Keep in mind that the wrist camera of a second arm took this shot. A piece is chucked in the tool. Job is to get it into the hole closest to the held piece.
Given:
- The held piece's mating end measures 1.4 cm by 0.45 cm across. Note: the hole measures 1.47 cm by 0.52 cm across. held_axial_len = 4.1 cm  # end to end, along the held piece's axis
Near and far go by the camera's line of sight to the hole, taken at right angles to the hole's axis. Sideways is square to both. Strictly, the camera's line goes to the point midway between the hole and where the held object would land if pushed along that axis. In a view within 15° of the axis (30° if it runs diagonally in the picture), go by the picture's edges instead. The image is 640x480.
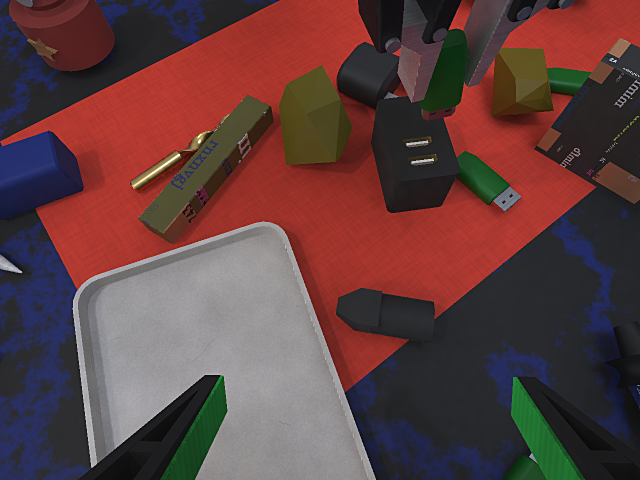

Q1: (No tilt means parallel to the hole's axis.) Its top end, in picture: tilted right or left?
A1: left

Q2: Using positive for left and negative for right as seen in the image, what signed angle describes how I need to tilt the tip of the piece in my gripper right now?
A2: 9°

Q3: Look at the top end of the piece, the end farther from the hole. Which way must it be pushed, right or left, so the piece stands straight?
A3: Right

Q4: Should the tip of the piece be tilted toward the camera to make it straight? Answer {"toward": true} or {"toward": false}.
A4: {"toward": true}

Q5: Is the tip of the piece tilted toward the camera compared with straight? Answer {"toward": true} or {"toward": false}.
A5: {"toward": false}

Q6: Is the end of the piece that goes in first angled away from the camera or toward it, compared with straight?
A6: away

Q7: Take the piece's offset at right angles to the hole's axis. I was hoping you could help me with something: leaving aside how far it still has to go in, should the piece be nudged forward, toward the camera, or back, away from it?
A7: forward

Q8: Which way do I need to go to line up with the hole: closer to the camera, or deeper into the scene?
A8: Closer to the camera.

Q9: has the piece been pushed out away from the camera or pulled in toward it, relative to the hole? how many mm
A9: pushed out away from the camera, 3.7 mm
